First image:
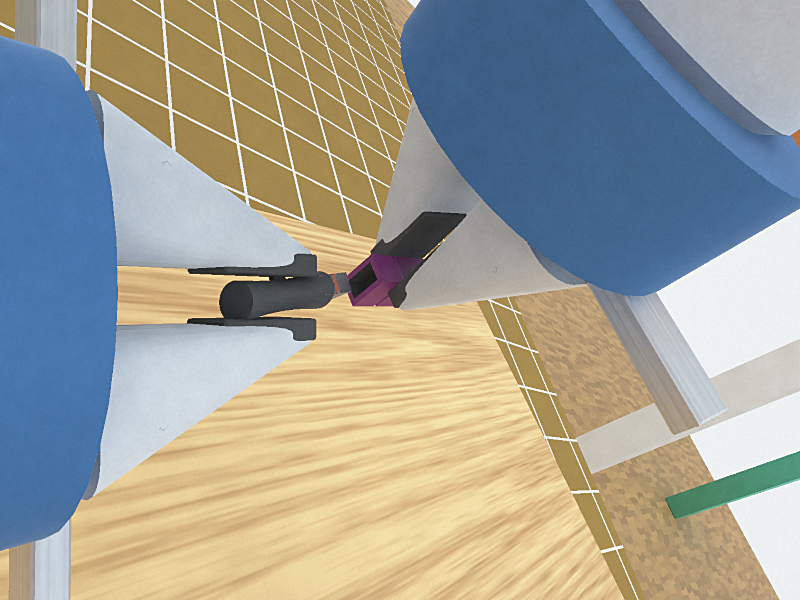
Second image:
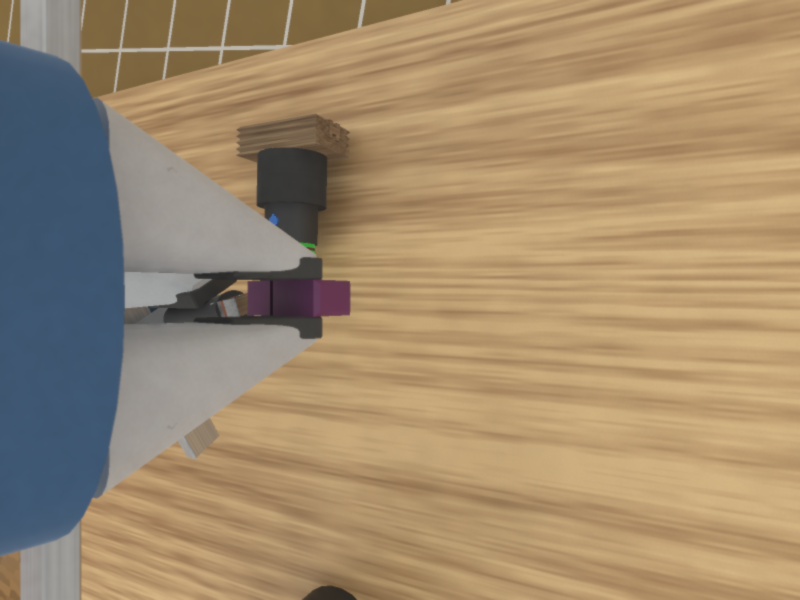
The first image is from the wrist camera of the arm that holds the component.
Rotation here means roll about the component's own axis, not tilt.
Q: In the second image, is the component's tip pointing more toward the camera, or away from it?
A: Toward
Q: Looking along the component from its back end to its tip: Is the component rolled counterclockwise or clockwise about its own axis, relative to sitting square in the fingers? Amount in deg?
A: Counterclockwise, 16.7 deg
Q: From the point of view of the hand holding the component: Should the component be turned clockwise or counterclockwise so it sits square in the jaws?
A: Clockwise
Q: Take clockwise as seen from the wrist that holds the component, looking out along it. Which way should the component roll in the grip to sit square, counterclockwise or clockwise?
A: Clockwise
